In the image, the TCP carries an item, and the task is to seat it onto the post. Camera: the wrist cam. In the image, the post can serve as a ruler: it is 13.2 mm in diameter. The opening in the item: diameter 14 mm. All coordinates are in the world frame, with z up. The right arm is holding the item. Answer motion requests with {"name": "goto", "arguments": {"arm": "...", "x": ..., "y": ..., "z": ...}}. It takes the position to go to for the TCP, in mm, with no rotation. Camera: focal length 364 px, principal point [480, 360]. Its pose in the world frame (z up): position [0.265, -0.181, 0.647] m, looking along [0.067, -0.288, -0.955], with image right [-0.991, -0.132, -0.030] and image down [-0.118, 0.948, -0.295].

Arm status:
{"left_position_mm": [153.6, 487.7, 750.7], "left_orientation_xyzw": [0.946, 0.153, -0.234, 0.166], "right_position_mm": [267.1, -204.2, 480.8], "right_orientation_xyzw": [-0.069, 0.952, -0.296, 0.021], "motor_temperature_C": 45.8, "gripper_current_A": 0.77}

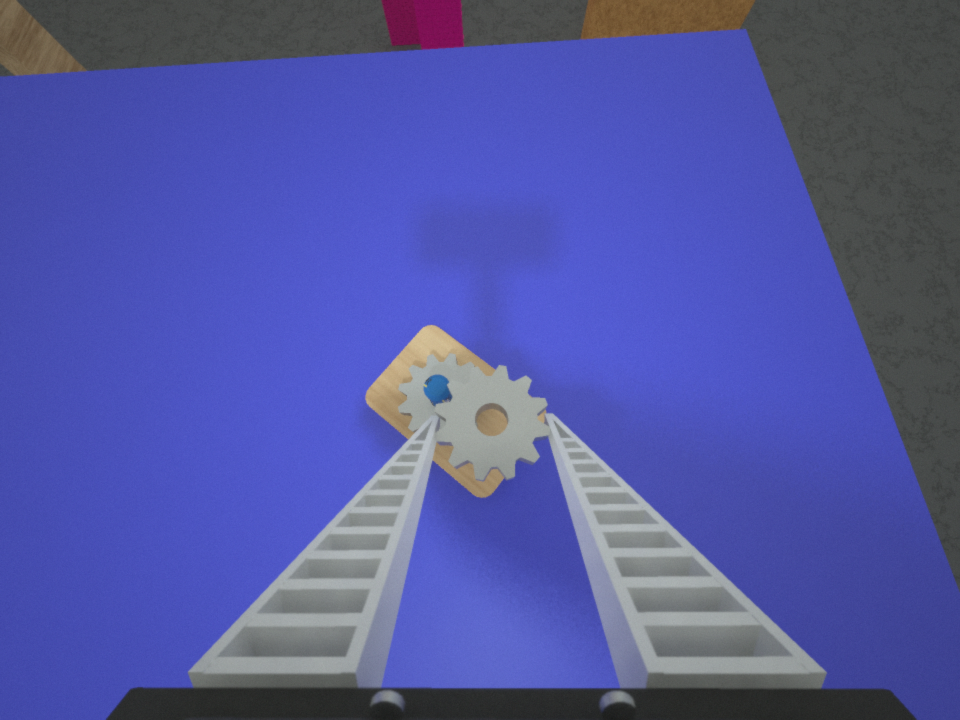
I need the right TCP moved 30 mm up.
{"name": "goto", "arguments": {"arm": "right", "x": 267.1, "y": -204.2, "z": 510.8}}

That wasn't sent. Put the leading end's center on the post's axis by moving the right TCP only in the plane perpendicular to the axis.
{"name": "goto", "arguments": {"arm": "right", "x": 296.0, "y": -219.8, "z": 480.8}}
